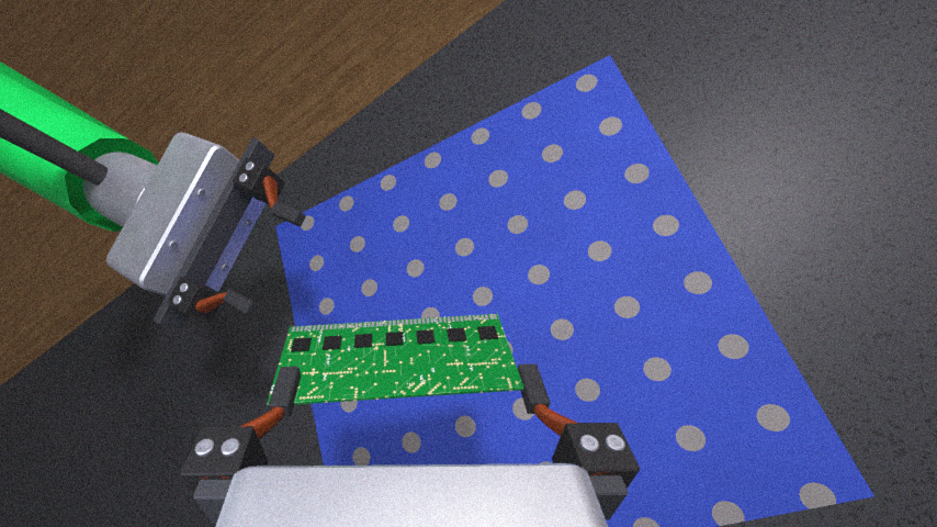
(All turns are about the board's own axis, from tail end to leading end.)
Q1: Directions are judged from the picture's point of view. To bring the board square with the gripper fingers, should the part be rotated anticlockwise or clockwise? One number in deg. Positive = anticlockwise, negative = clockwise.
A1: -2
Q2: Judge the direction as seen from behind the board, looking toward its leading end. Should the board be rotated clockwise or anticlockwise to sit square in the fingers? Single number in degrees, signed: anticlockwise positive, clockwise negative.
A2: -2
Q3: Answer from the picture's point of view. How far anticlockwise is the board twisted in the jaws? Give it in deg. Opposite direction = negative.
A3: 2
